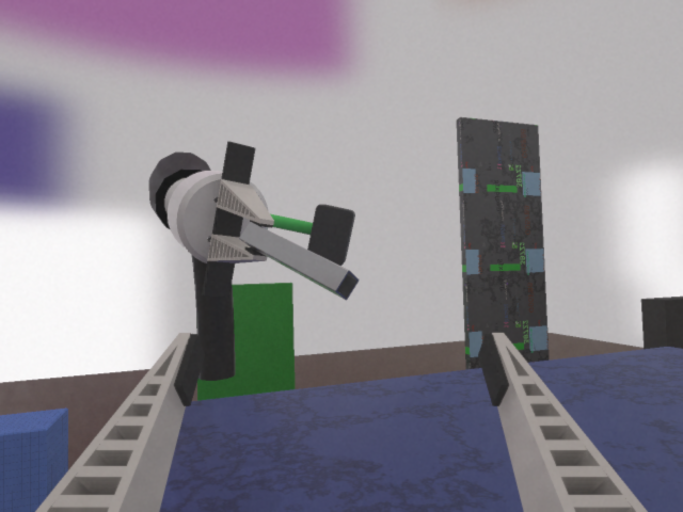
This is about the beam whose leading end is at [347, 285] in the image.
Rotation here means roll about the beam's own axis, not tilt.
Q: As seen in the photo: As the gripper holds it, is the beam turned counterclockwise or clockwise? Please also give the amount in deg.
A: Clockwise, 27 deg

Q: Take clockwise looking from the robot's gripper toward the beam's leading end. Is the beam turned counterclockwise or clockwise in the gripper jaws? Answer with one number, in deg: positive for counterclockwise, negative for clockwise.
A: 27

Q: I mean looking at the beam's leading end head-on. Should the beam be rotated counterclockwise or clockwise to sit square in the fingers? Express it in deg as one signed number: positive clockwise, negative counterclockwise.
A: -27
